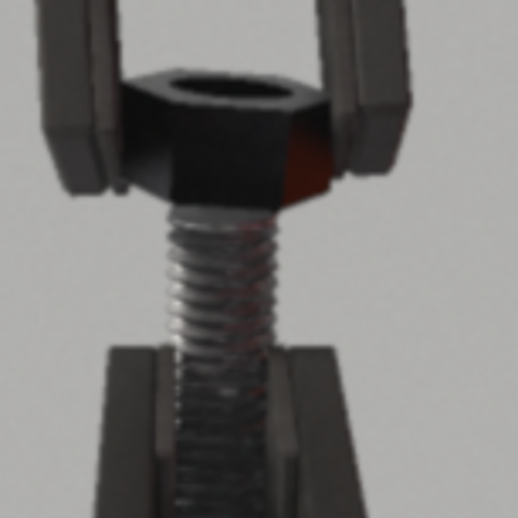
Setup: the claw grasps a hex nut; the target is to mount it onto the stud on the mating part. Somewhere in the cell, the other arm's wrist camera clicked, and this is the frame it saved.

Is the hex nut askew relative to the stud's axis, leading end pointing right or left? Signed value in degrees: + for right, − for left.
-4
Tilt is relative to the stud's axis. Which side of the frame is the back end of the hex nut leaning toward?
Right
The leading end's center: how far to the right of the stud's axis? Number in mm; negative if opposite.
0.0
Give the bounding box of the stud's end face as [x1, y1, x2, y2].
[167, 196, 278, 223]
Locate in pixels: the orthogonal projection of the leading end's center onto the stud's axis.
(223, 187)
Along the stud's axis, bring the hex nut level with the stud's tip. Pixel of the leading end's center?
(222, 209)
